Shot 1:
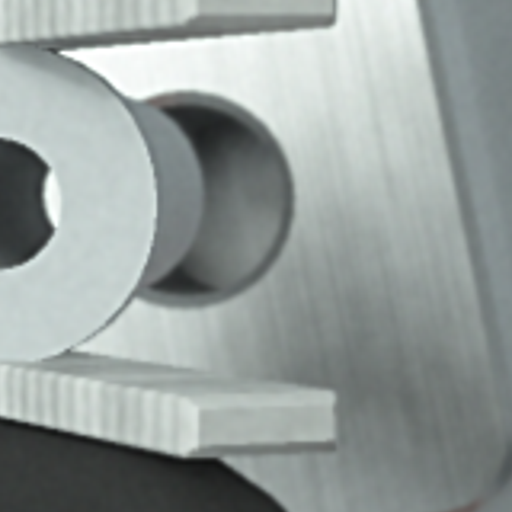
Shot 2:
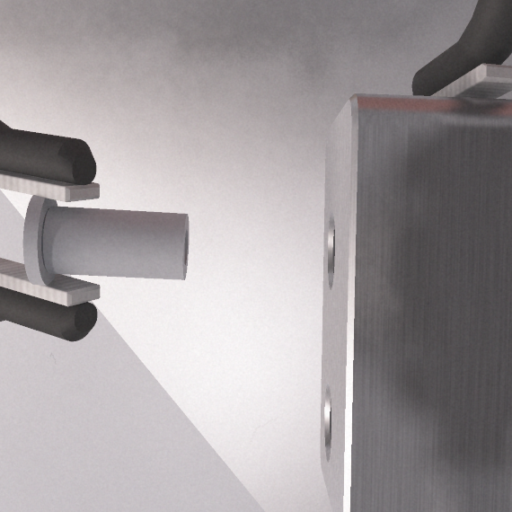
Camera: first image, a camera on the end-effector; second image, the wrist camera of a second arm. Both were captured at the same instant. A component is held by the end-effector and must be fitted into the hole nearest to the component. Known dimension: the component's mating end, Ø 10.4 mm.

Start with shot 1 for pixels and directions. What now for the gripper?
Swing the component's back end 2° up in the image, pivoting on its leading end. Then push it straight in.
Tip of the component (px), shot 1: (101, 194)
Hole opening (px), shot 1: (183, 199)
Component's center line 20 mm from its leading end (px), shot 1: (9, 202)
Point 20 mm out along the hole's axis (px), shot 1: (115, 193)
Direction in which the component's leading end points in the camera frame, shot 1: [0.36, -0.03, 0.93]
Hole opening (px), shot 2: (331, 250)
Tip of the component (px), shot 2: (186, 247)
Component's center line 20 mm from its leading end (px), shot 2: (53, 240)
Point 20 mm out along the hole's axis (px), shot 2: (204, 248)
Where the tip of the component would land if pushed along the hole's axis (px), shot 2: (331, 249)
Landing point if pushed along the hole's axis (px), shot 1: (180, 202)
